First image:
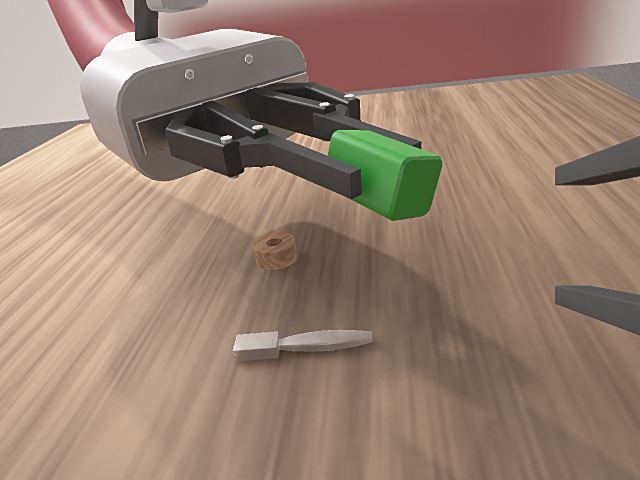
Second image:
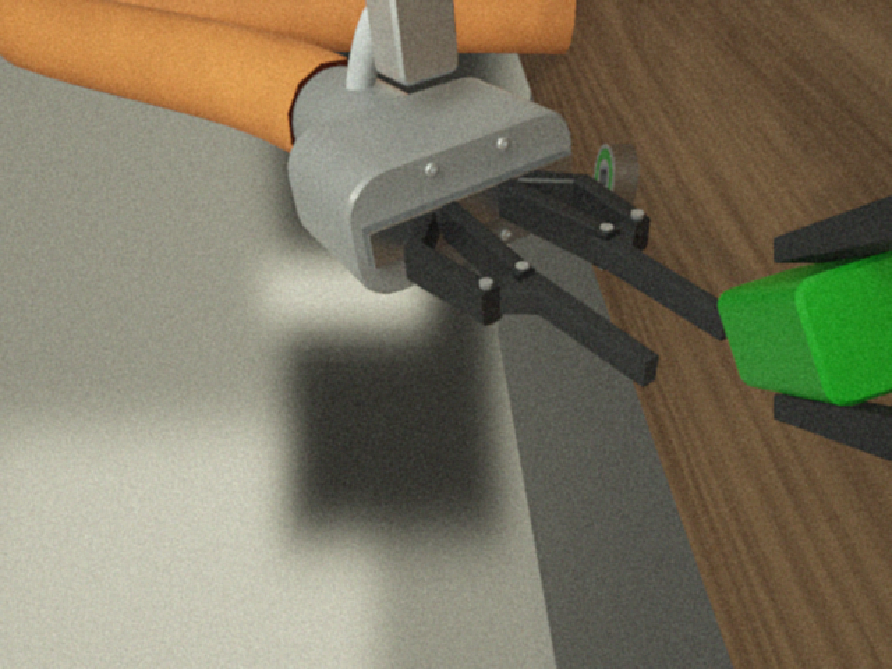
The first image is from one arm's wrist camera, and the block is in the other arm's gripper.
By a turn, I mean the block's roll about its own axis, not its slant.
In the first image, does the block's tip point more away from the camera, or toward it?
Toward
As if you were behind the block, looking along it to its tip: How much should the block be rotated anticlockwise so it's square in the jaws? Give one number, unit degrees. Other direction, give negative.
-17.9
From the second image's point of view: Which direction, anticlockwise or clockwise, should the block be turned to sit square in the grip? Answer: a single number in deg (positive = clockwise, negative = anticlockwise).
17.9
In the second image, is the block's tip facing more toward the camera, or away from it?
Away
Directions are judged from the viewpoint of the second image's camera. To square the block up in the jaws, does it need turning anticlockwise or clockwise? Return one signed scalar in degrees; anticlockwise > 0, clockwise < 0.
-17.9
